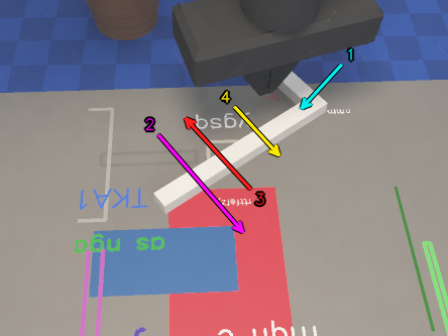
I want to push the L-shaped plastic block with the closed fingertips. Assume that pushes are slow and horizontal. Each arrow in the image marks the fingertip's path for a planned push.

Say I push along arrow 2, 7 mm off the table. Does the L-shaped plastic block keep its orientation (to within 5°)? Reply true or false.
false
